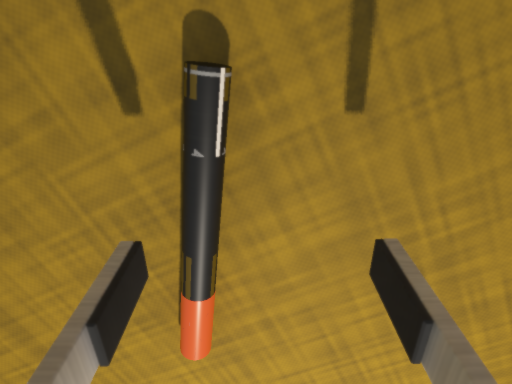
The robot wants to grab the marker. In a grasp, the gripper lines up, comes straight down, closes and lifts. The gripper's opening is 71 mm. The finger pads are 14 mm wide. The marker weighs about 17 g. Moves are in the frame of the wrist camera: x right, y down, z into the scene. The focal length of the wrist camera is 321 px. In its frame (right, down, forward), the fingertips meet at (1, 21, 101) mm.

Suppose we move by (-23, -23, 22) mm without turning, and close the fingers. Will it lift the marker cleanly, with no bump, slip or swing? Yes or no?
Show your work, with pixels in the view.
Open fingertips: (106, 186) and (291, 184)
Their height above the table: 13 mm
Way in: clear.
The fingers overlap it by 3 mm from their tips.
They meet a corner or a slope.
That's too steep for friction to hold.
Answer: No

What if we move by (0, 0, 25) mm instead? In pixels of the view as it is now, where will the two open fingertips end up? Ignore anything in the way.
(167, 245) and (348, 243)

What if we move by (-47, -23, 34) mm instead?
(61, 187) and (229, 185)

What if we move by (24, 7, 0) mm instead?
(221, 280) and (447, 277)

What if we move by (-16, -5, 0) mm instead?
(96, 241) and (321, 239)
